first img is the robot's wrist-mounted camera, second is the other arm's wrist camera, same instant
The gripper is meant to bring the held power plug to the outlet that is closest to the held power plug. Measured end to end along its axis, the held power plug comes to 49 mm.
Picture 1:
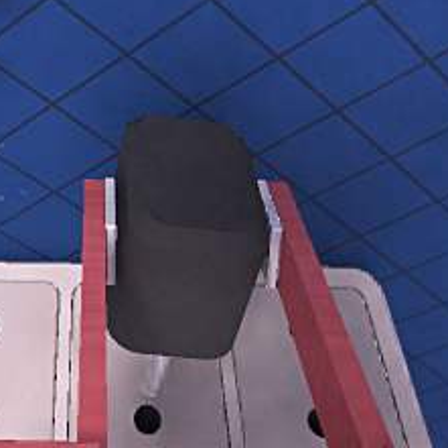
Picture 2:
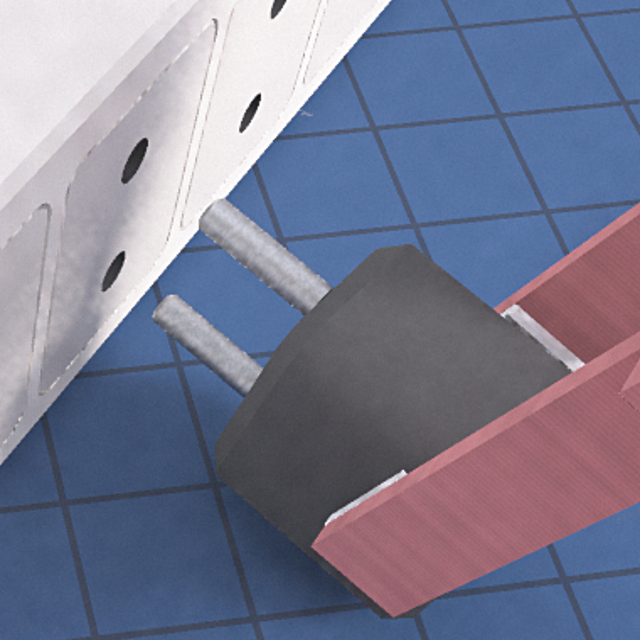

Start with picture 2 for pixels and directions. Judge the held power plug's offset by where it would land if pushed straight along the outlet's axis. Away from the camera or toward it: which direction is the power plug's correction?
Toward the camera.
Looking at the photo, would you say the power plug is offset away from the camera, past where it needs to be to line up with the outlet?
Yes
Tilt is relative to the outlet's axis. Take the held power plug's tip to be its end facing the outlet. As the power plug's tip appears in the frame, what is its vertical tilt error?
Tip tilted up
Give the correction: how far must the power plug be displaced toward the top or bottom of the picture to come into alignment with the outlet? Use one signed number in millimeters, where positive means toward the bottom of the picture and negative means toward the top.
-1.1 mm
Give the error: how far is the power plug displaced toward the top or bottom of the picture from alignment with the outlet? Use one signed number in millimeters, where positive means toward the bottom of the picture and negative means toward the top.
+1.1 mm
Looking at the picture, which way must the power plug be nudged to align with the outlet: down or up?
Up
